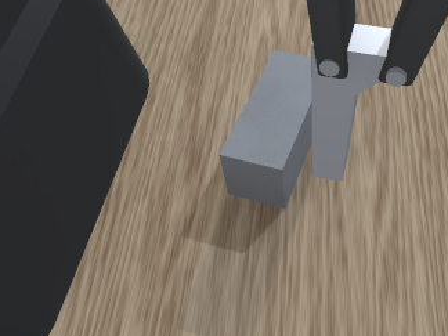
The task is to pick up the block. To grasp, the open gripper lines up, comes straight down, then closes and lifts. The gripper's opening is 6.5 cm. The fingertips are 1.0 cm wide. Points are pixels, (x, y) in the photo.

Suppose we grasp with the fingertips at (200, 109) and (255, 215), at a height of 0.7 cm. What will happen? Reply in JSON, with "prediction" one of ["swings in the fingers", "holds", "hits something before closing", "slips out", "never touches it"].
{"prediction": "slips out"}
